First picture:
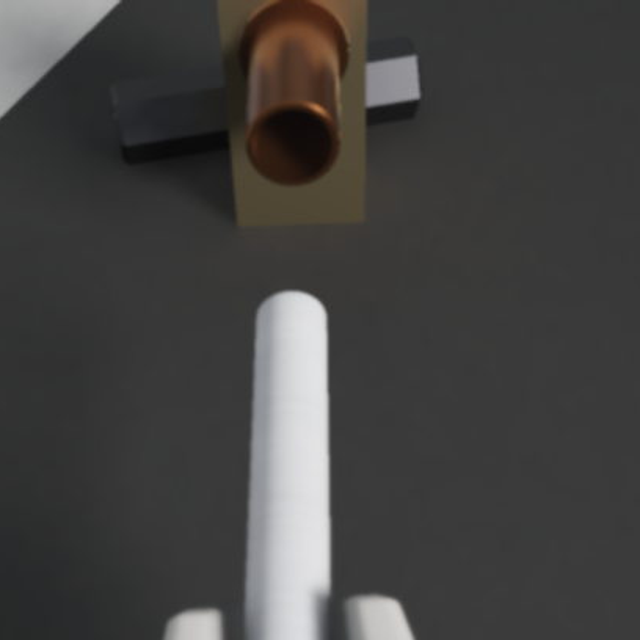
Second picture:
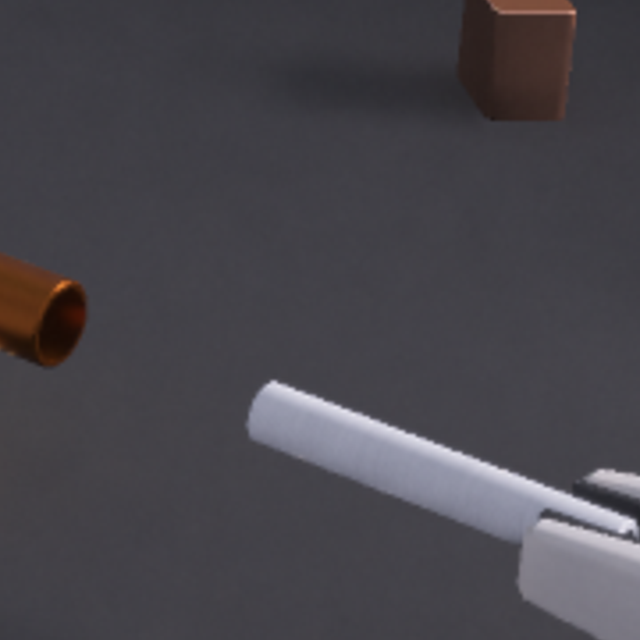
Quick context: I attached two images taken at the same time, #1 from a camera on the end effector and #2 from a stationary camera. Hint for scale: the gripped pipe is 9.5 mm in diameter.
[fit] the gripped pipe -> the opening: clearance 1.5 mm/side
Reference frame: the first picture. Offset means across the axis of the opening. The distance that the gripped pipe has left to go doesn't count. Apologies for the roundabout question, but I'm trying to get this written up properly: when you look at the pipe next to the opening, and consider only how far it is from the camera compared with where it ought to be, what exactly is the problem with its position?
It's too far from the camera

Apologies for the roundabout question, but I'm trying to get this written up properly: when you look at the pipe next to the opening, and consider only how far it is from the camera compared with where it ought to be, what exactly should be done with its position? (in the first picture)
Move it closer to the camera

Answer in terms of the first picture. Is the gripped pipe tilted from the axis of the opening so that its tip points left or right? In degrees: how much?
0 degrees

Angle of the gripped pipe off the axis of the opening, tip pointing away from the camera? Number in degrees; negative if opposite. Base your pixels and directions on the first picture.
0

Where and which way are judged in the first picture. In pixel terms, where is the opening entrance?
[292, 146]

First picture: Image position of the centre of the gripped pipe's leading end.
[291, 319]

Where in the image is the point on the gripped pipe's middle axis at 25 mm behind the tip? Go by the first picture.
[289, 452]

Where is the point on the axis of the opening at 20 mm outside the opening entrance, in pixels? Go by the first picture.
[291, 224]

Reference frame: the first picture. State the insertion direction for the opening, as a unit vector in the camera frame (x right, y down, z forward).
[0.02, -0.81, 0.59]

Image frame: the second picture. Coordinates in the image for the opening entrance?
[62, 325]

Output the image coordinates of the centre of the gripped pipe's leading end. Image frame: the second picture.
[265, 411]

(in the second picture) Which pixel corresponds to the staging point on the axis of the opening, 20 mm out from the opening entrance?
[163, 364]

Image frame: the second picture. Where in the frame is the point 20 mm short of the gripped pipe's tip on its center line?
[374, 454]

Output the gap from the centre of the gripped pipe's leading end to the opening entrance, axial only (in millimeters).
39.4

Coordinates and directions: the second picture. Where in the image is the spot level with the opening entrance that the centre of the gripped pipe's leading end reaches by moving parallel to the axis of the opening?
[61, 332]

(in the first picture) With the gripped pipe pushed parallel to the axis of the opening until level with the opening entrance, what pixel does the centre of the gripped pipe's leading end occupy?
[293, 153]

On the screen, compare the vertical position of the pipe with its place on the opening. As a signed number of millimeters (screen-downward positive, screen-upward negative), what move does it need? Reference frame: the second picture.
-1.2 mm

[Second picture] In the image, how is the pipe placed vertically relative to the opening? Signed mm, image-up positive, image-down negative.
-1.2 mm
